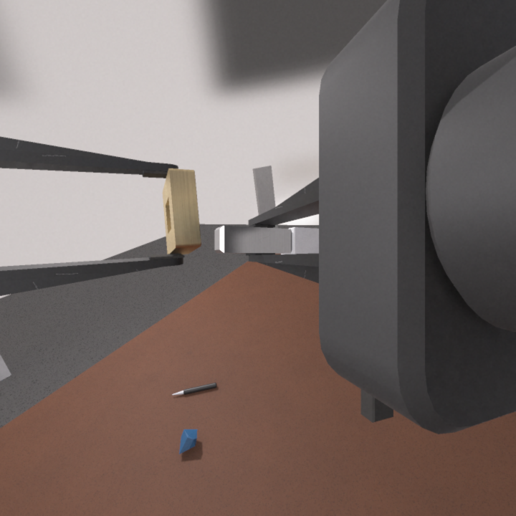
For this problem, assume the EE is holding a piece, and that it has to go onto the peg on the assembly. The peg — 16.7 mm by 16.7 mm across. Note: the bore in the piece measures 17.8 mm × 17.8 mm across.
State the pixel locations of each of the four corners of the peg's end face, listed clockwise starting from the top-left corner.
(214, 230), (219, 228), (219, 249), (214, 250)
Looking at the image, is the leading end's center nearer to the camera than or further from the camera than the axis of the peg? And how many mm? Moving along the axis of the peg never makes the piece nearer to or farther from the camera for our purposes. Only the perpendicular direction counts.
Can't tell exactly from this view: somewhere between 12 mm nearer and 2 mm nearer. A closer look or another angle would help.
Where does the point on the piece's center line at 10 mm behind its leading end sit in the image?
(173, 216)
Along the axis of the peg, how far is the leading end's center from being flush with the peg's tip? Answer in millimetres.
17 mm
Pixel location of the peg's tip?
(217, 239)
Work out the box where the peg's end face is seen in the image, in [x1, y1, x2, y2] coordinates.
[214, 228, 219, 250]
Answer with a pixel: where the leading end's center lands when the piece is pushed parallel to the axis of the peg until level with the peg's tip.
(219, 218)
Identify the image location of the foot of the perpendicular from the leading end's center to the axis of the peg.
(189, 239)
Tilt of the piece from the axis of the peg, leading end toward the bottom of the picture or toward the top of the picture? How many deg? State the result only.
4 deg up
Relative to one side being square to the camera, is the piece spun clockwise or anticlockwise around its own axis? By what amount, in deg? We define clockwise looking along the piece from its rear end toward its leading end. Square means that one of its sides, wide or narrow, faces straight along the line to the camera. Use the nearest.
13 deg anticlockwise
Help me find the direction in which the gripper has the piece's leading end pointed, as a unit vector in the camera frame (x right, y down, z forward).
[0.91, -0.07, 0.41]
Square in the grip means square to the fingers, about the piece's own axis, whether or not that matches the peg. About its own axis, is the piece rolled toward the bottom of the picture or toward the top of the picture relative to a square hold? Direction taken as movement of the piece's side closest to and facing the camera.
Up
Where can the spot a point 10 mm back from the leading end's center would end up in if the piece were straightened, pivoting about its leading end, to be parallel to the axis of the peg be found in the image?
(173, 215)
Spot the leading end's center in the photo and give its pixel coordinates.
(191, 216)
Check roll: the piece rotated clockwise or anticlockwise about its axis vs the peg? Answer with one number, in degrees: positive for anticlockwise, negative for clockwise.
5
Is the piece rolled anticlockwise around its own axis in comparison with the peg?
Yes
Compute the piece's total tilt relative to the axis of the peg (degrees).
4
